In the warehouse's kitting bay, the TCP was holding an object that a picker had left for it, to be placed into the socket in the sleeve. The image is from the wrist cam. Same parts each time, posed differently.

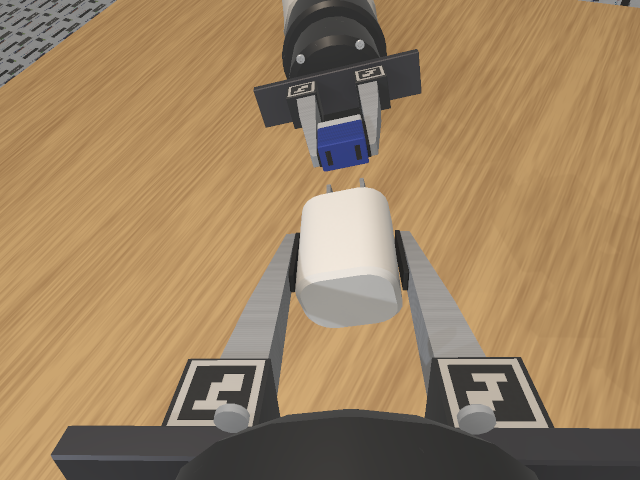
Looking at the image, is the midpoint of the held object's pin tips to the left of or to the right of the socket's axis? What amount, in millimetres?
Left, 0.1 mm

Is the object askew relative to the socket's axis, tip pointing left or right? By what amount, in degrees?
Right, 2.7 degrees
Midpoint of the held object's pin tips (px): (346, 187)

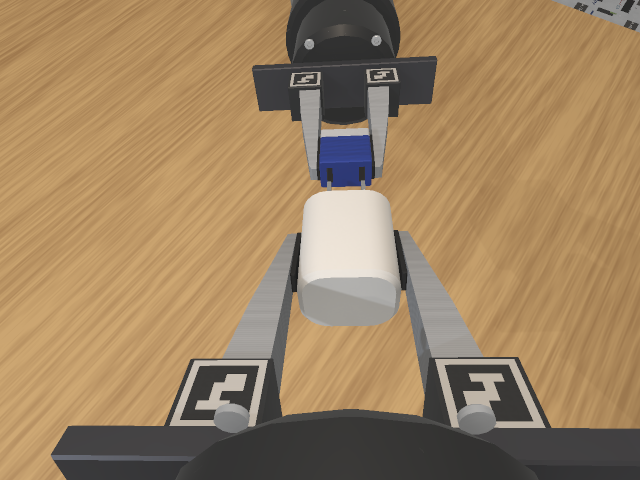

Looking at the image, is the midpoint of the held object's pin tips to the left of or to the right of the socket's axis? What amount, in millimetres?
0.0 mm

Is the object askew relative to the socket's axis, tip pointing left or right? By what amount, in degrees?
0.0 degrees
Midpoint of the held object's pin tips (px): (346, 187)

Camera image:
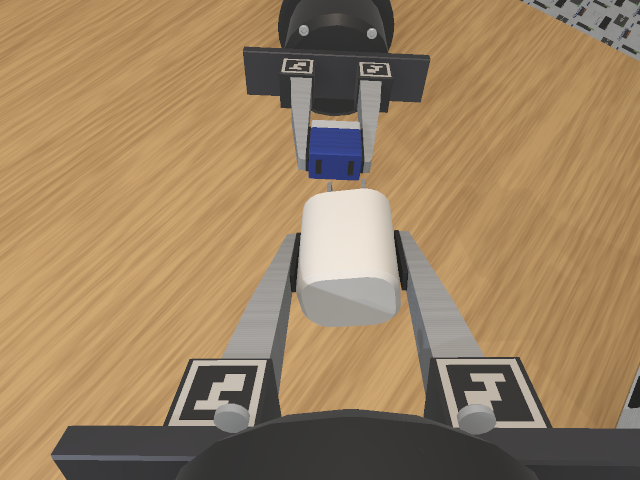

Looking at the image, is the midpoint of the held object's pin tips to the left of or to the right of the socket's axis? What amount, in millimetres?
Right, 4.7 mm

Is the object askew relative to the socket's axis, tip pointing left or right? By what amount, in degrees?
Right, 0.1 degrees
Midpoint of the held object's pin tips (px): (346, 186)

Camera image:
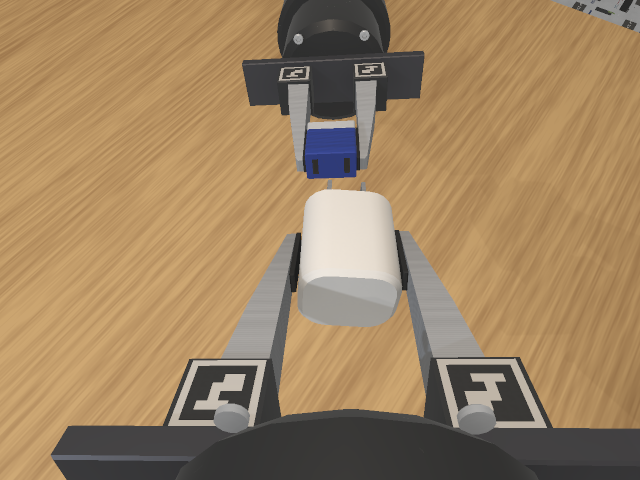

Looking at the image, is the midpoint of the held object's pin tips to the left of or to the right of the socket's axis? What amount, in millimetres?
Right, 5.7 mm

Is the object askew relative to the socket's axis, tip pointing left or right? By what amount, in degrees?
0.0 degrees
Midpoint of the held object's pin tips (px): (345, 187)

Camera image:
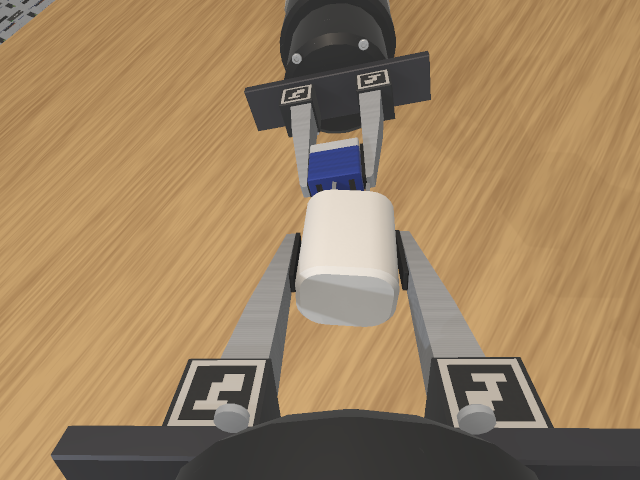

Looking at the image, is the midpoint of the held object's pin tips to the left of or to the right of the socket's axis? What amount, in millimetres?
Right, 5.5 mm

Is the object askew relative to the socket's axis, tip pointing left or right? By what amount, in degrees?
Right, 2.8 degrees
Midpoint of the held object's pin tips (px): (350, 188)

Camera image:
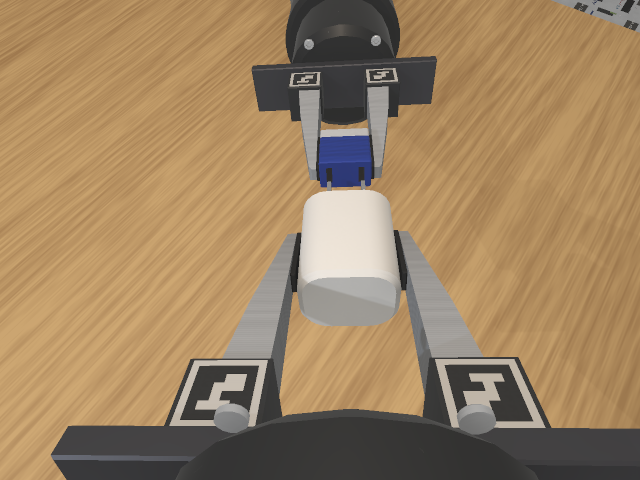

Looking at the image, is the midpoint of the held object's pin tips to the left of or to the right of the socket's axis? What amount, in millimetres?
Right, 0.2 mm

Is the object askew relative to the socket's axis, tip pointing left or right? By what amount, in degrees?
0.0 degrees
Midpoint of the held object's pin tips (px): (346, 187)
